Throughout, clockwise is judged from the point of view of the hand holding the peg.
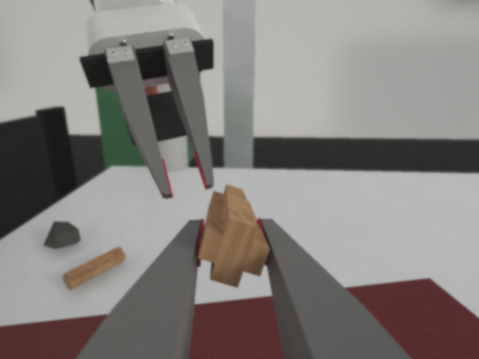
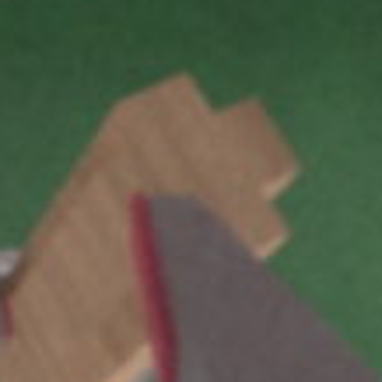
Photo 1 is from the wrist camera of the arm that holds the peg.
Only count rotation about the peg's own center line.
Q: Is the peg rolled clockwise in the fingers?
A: yes

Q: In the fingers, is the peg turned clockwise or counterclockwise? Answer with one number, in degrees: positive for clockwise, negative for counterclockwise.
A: +18
